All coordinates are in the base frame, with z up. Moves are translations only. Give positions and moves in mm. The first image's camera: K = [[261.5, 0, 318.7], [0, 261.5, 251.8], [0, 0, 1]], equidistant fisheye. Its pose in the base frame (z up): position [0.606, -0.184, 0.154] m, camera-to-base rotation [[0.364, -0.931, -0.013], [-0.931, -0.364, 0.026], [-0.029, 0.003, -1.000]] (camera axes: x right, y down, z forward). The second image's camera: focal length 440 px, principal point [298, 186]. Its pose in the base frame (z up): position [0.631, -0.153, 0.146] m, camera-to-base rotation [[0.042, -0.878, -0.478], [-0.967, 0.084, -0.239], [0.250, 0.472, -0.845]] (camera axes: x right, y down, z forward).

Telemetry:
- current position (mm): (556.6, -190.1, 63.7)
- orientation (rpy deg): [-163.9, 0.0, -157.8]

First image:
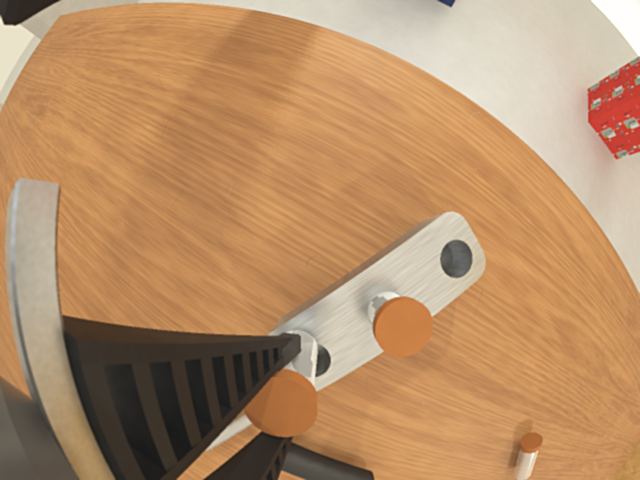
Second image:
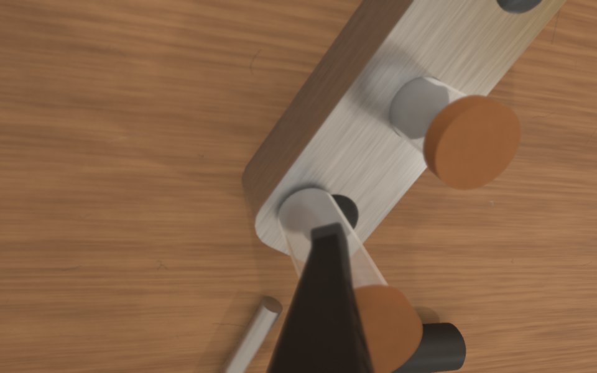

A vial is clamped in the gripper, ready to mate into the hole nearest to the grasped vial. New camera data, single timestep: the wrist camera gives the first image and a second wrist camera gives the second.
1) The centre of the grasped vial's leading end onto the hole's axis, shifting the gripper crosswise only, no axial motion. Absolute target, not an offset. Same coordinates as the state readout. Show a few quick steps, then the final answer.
Now at (556.6, -190.1, 63.7)
Move by (-4.4, -8.6, 0.0)
x: 556.6 - 4.4 = 552.2
y: -190.1 - 8.6 = -198.7
z: 63.7 + 0.0 = 63.7
Answer: (552.2, -198.7, 63.7)
